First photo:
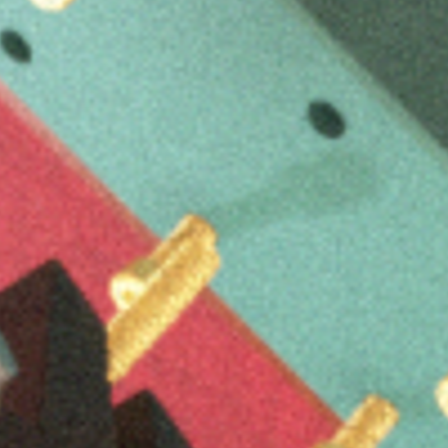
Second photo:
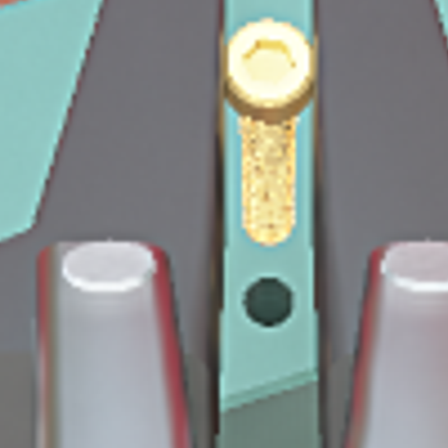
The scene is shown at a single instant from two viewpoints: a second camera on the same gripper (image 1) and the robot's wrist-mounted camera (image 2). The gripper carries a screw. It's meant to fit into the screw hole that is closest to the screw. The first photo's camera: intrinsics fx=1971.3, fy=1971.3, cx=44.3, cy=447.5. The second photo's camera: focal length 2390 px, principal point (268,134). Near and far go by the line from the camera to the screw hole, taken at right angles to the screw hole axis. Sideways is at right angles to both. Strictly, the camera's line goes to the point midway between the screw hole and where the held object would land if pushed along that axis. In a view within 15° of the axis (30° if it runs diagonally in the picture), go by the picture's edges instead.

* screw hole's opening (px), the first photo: (326,119)
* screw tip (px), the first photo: (203,254)
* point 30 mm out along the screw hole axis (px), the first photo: (142,319)
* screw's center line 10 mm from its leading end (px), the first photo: (138,324)
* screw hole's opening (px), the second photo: (268,301)
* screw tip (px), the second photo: (268,222)
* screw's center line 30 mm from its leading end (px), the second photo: (268,71)
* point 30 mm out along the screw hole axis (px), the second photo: (268,180)
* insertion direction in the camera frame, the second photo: [0.00, 0.37, 0.93]
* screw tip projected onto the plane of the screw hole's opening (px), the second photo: (268,301)
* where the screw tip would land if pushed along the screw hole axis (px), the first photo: (326,120)
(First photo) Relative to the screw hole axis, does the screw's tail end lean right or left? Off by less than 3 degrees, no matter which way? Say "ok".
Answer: ok
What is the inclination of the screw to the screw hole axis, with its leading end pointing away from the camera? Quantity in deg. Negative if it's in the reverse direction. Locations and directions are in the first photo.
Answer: 0
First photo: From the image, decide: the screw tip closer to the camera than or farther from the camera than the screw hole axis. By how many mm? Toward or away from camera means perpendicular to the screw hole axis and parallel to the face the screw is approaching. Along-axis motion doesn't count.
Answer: 0.0 mm
